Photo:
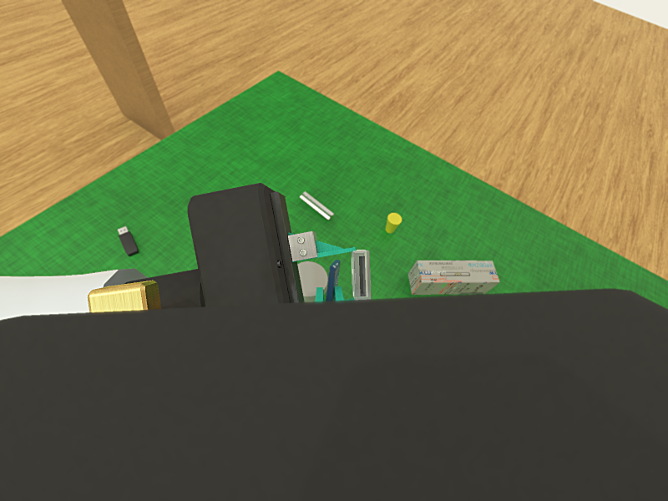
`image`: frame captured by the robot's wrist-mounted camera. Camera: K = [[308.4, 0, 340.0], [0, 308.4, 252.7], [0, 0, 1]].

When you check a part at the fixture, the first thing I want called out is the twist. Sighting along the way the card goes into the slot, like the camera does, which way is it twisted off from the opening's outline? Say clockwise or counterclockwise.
clockwise
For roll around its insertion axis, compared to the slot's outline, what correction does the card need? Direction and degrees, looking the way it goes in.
Counterclockwise 9.1°
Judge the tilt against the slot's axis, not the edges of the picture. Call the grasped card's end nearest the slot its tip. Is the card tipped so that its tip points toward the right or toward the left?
Its tip points toward the right.
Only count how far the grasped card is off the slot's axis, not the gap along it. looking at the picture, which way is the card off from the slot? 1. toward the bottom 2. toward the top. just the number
2
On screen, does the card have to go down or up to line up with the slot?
Down
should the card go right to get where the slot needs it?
yes
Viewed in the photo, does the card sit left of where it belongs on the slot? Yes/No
Yes
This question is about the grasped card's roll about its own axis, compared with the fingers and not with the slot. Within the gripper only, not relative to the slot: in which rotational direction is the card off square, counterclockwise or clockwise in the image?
Clockwise
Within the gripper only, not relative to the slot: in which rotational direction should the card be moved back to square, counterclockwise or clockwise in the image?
Counterclockwise
